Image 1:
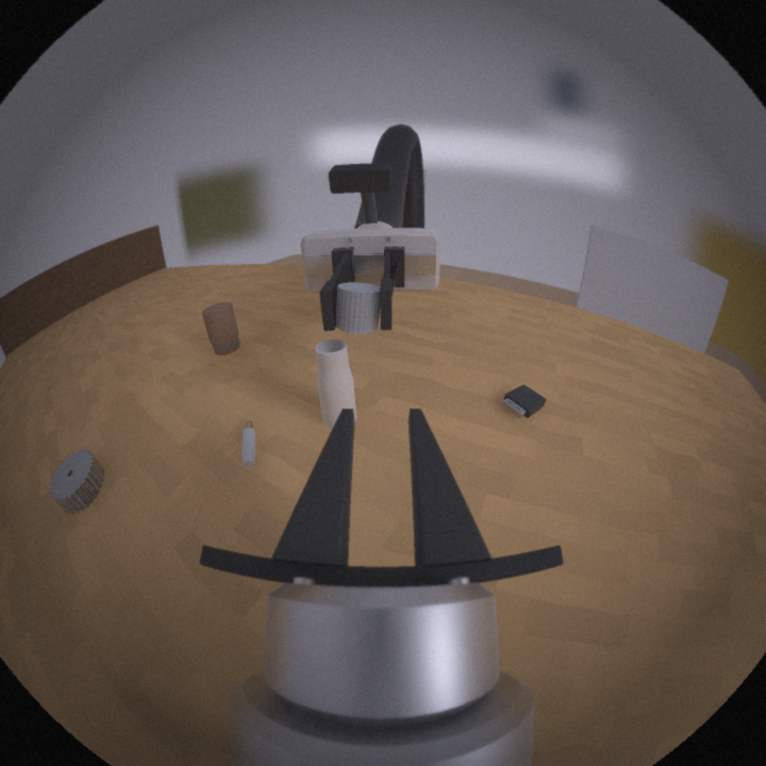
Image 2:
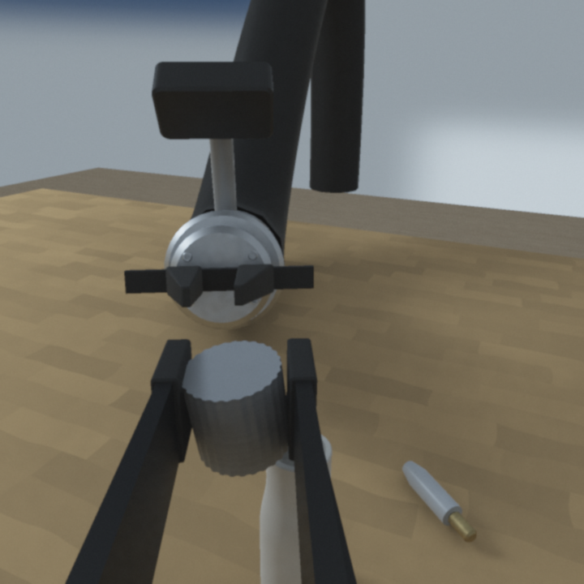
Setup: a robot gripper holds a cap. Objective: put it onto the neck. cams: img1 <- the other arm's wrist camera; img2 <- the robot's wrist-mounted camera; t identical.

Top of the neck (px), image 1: [330, 346]
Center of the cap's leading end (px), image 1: [356, 326]
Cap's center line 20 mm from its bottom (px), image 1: [359, 293]
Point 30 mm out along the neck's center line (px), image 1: [325, 298]
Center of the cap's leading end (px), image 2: [245, 440]
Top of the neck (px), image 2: [299, 448]
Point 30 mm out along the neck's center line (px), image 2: [301, 359]
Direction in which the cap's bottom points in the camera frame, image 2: [0.11, 0.88, 0.46]
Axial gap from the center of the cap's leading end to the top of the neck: 9 mm
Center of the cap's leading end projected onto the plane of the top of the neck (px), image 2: [245, 467]
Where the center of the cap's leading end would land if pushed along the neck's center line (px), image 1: [357, 340]
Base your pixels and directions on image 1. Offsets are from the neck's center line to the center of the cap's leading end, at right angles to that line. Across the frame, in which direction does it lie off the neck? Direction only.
right
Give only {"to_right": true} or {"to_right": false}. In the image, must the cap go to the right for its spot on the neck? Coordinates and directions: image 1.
{"to_right": false}
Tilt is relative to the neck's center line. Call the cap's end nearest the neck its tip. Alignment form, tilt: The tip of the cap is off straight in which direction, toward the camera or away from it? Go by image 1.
The tip is off straight by 3° toward the camera.
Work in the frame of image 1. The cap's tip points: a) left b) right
a
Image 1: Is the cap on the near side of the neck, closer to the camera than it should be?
No
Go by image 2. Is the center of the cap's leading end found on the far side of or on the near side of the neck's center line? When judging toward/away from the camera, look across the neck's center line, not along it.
Near side
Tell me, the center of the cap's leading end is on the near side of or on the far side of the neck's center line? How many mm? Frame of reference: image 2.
Near side, 8 mm
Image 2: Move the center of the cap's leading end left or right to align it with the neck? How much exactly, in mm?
Right, 15 mm
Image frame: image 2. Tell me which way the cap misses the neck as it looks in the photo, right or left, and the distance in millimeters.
Left, 15 millimeters
